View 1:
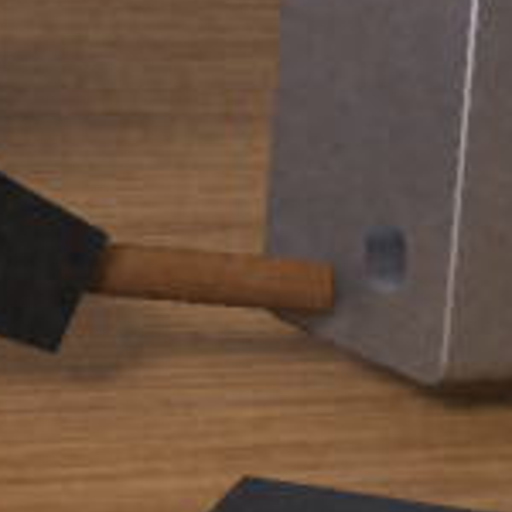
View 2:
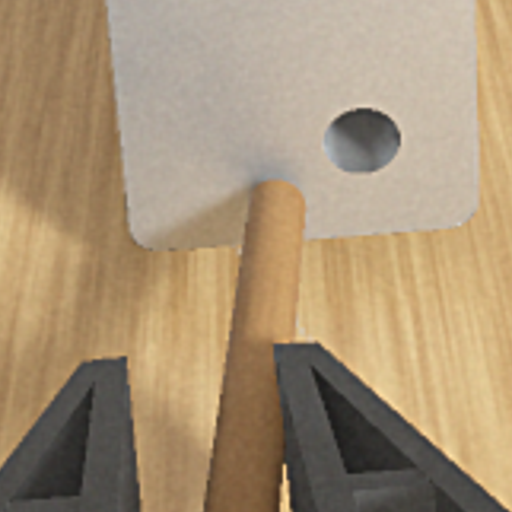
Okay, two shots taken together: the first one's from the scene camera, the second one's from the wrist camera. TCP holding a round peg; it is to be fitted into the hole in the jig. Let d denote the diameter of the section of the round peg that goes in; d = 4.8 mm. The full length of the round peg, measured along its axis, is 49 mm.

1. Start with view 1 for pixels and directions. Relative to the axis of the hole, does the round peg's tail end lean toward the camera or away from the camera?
Away

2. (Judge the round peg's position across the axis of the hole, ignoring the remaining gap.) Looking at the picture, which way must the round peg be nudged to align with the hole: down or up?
Up

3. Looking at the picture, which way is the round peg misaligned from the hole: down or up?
Down

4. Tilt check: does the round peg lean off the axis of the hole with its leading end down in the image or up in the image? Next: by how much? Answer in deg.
8° down

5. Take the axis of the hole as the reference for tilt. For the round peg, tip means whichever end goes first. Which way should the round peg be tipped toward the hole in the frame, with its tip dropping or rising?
rising

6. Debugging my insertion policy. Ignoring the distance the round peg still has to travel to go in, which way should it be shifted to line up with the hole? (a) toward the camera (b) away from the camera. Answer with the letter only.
a

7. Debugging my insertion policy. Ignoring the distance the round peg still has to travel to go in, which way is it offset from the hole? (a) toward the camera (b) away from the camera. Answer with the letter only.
b

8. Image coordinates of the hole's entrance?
[385, 255]

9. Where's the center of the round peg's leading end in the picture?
[320, 288]

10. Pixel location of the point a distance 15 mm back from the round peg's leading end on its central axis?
[163, 273]

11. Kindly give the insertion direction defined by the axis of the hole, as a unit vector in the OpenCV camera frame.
[0.92, -0.03, 0.39]

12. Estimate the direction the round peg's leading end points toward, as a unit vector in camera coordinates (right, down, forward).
[0.97, 0.10, 0.24]

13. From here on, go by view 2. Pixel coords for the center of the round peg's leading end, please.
[277, 205]

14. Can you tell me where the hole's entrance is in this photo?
[361, 141]

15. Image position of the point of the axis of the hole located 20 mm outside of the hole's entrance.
[410, 311]

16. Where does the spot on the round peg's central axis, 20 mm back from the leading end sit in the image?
[258, 364]

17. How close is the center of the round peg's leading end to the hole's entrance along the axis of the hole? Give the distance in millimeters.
1 mm

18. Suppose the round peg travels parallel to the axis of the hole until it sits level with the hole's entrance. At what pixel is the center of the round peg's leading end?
[275, 194]

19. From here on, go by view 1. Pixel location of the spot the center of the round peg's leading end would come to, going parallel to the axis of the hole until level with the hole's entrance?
[334, 287]

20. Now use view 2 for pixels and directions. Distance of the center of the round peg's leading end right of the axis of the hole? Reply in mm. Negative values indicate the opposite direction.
-8

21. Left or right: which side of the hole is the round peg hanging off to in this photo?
left
